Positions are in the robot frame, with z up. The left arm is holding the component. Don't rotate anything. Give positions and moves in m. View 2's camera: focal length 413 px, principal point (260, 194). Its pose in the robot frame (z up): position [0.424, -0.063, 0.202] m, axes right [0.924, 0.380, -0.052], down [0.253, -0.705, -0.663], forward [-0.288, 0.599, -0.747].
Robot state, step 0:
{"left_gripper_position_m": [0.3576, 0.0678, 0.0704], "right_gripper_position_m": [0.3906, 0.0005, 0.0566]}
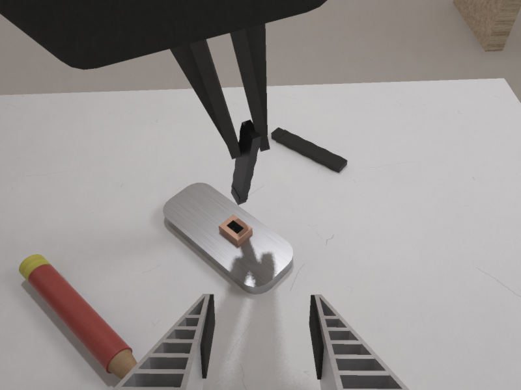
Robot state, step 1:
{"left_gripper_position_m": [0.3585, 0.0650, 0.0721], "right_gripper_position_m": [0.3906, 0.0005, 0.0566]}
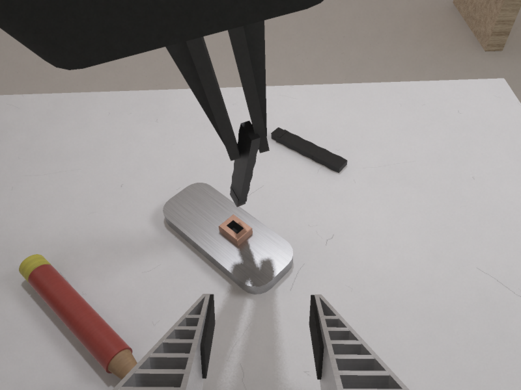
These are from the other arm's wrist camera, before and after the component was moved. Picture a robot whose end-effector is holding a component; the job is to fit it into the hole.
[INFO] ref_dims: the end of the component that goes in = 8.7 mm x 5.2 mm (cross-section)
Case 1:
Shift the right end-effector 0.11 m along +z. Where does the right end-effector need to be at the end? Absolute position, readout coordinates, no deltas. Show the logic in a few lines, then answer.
Now at [0.3906, 0.0005, 0.0566]
Move by [0.0000, 0.0000, 0.1100]
x: 0.3906 + 0.0000 = 0.3906
y: 0.0005 + 0.0000 = 0.0005
z: 0.0566 + 0.1100 = 0.1666
=> [0.3906, 0.0005, 0.1666]
